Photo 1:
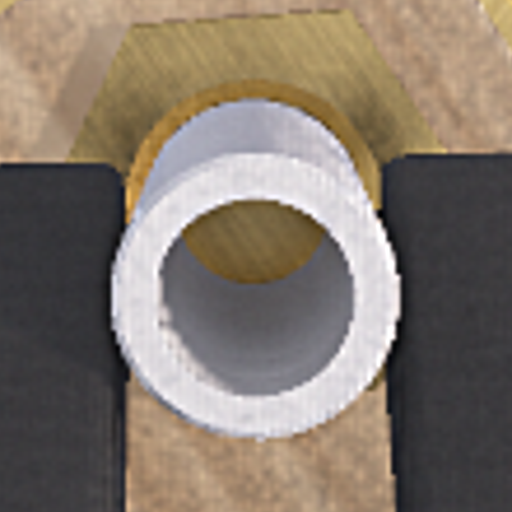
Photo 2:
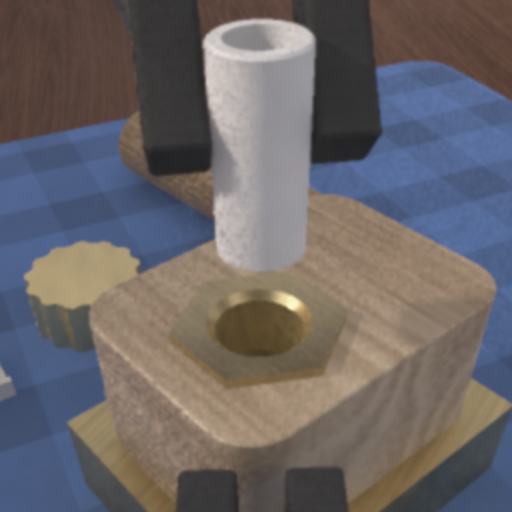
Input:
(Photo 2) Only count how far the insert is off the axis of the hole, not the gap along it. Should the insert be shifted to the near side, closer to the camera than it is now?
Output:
No
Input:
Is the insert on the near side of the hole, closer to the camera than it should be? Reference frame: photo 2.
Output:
Yes
